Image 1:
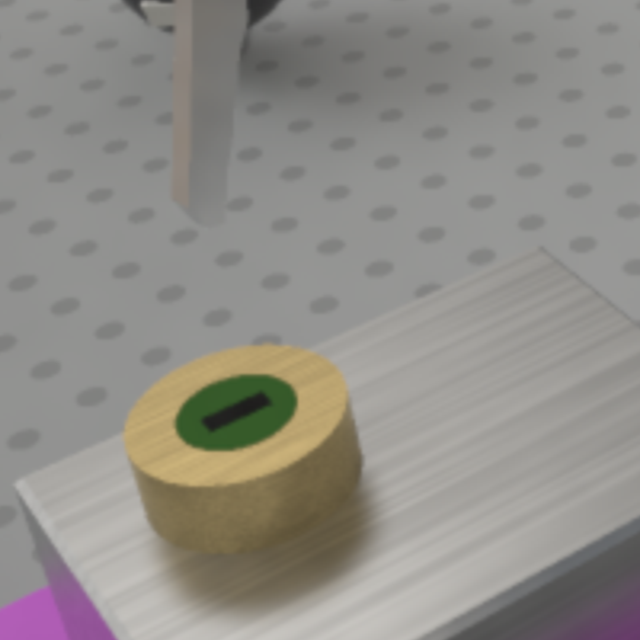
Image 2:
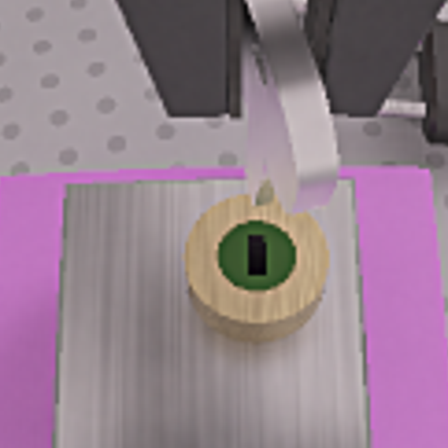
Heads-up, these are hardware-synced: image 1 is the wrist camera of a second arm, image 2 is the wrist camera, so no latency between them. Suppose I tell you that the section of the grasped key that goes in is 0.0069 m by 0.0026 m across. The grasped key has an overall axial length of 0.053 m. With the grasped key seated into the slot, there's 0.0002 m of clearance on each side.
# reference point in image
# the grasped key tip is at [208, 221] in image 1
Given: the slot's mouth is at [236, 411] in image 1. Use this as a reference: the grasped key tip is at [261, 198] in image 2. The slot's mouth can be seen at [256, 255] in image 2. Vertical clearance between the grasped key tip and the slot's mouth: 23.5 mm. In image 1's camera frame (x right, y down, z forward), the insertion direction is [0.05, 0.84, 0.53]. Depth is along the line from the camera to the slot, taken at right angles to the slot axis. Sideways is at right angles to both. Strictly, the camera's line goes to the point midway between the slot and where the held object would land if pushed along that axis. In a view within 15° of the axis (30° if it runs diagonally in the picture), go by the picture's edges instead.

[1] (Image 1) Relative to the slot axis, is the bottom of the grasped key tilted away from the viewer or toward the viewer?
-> toward

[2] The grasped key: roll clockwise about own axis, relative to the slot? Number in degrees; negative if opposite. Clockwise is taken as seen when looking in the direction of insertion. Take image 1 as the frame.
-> -16

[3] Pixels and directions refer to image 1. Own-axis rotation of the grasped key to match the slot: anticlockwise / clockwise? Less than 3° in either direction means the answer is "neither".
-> clockwise

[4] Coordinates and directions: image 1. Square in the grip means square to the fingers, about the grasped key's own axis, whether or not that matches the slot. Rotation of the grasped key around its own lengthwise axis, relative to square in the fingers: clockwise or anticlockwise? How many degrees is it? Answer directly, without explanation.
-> anticlockwise, 16°
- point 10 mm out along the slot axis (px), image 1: [216, 337]
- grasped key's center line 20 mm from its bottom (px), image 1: [212, 35]
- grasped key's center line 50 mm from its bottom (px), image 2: [281, 54]
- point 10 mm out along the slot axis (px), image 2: [258, 228]
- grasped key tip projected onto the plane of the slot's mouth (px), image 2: [257, 267]
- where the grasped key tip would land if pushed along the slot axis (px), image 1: [254, 403]

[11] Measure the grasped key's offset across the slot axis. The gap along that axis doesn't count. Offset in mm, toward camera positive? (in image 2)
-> 2.1 mm
